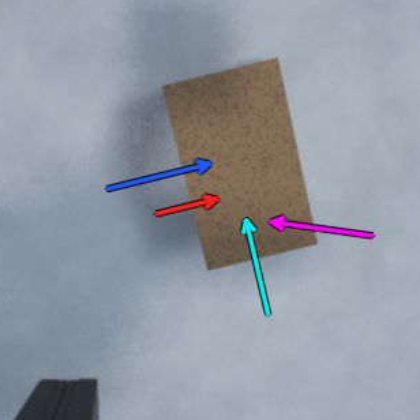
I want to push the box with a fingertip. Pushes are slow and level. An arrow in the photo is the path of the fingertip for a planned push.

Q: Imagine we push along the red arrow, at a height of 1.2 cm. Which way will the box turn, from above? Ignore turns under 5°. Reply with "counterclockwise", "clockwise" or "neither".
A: counterclockwise
